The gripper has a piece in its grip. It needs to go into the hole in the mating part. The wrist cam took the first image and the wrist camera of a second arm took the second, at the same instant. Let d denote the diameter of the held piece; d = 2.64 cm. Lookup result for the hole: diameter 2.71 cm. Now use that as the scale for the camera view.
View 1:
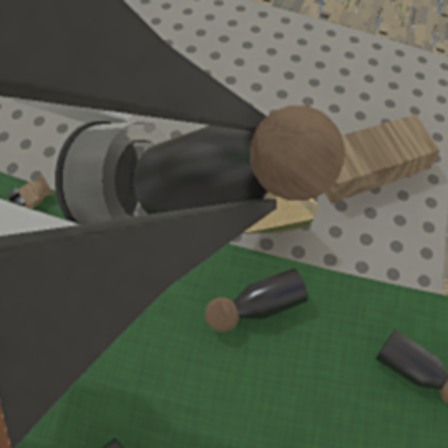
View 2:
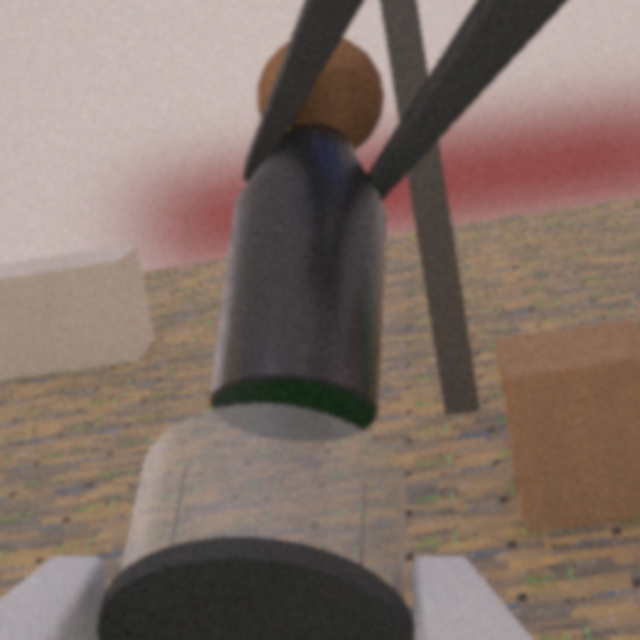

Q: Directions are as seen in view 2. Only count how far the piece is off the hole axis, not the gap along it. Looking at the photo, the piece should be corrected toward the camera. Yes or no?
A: No

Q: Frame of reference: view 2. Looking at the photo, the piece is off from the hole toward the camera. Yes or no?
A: Yes

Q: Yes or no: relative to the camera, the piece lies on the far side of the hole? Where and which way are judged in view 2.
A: No

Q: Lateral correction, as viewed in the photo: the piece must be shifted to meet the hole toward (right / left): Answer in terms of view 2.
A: Left

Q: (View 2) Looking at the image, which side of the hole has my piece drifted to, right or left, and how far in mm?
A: Right, 1.7 mm

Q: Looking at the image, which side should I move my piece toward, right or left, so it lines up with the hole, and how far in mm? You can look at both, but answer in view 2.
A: Left, 1.7 mm

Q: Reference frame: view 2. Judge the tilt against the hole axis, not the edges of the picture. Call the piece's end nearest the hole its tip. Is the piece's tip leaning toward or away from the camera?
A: It's leaning away from the camera.

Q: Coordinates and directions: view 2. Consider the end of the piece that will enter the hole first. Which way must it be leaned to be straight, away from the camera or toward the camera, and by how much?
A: Toward the camera, 17°

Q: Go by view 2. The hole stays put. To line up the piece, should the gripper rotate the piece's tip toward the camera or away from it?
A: Rotate the tip 17° toward the camera.
